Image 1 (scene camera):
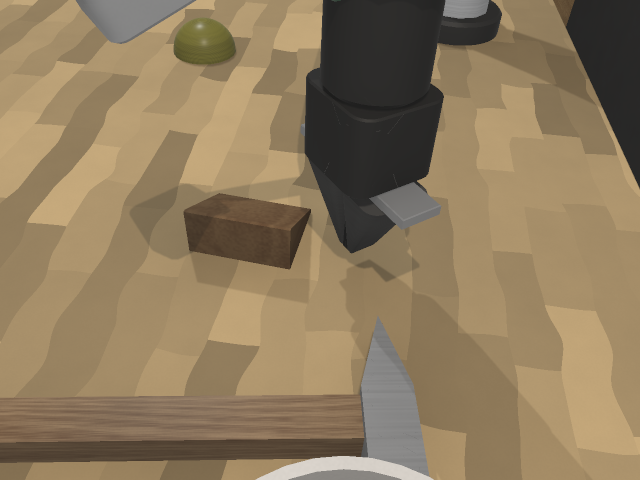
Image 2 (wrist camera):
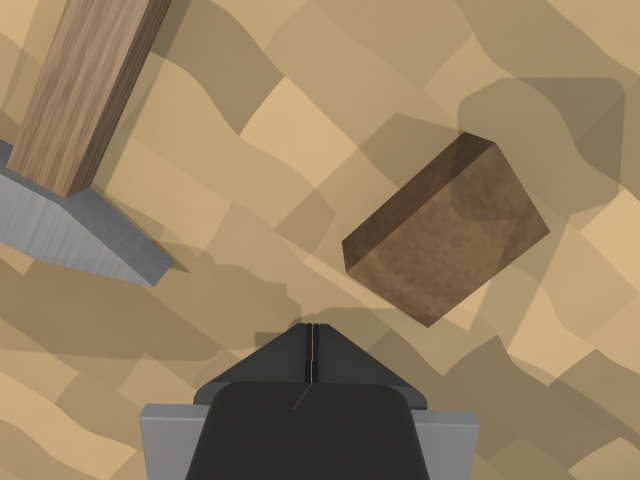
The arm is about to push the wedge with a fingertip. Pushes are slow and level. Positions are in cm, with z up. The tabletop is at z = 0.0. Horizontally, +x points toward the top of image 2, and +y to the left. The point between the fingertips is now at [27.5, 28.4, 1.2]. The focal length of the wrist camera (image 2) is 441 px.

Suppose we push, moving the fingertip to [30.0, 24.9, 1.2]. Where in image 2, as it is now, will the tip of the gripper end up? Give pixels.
[410, 280]

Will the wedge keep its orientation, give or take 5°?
No

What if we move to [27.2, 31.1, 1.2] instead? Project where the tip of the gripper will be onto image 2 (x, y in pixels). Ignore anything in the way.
[243, 347]

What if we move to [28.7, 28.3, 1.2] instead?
[315, 311]

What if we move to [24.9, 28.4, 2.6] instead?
[312, 420]
